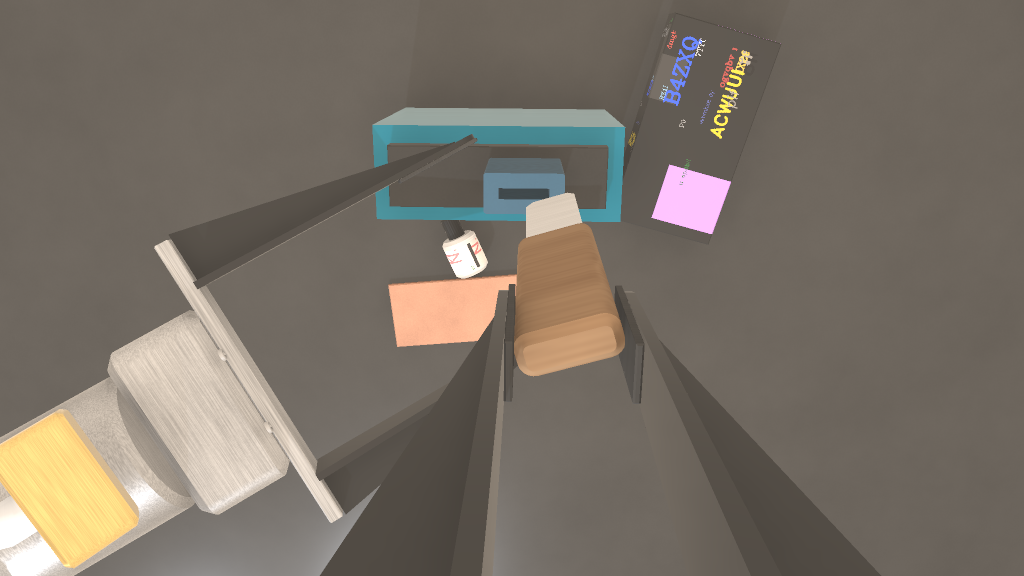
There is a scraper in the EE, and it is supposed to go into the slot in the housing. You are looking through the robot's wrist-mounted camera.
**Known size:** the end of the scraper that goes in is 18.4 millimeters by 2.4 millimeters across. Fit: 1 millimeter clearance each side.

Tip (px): x=550, y=198
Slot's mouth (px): x=523, y=193
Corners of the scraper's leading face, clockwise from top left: x=532, y=202, x=567, y=192, x=567, y=195, x=533, y=205
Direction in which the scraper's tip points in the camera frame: [0.02, -0.32, 0.95]
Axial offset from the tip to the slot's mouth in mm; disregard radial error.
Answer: Can't tell exactly from nearly end-on: roughly 0 to 24 mm. A side view would help.
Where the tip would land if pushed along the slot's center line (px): x=549, y=191
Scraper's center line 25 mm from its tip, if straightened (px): x=552, y=212
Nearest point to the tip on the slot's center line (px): x=523, y=201
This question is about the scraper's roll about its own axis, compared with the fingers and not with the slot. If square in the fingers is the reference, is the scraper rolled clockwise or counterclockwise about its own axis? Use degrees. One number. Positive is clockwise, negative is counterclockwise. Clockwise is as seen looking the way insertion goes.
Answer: -17
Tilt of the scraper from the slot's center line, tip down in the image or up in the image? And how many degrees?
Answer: 1 degree up
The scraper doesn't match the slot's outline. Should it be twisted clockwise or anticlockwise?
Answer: clockwise
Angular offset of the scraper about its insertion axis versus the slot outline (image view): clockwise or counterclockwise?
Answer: counterclockwise
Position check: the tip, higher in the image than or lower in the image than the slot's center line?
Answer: Higher
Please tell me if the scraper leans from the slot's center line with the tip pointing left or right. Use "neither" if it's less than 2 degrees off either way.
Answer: neither
